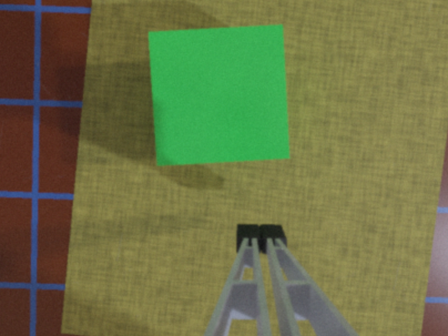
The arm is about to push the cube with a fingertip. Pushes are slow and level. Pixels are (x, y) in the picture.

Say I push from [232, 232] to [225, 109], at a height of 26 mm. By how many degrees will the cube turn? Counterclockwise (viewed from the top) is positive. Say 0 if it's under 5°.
0
